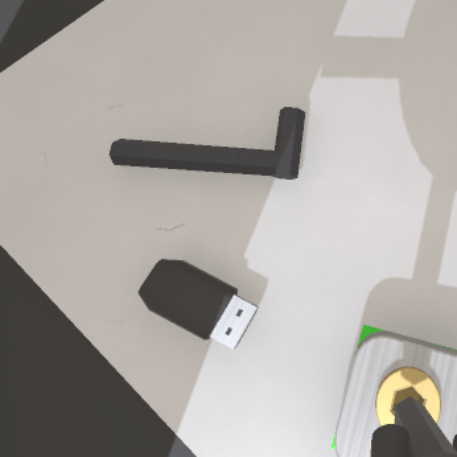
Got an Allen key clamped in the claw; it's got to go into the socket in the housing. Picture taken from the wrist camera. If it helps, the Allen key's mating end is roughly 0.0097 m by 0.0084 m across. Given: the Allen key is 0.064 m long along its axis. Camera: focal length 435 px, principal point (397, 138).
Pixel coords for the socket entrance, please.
(408, 405)

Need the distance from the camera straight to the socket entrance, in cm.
15.2 cm

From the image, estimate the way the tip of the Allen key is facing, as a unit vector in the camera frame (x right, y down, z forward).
[-0.08, 0.37, 0.92]

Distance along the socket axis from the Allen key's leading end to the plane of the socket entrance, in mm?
Can't tell exactly when looking along the axis: roughly 0 to 16 mm. A look from the side would settle it.

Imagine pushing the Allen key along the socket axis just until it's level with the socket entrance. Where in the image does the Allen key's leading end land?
(407, 407)

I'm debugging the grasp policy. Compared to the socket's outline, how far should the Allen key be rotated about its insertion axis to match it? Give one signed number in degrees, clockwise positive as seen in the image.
12°

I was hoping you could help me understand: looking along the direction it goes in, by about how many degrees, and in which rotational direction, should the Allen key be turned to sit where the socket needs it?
12° clockwise

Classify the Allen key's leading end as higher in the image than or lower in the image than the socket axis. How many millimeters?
Lower, 1 mm

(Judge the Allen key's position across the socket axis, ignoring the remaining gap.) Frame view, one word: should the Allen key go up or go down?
up

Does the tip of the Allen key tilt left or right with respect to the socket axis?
Left

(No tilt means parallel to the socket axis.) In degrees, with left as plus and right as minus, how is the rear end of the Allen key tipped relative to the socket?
-2°

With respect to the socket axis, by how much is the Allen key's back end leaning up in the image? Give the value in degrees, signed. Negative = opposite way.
4

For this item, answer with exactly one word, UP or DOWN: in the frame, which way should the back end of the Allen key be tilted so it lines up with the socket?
DOWN
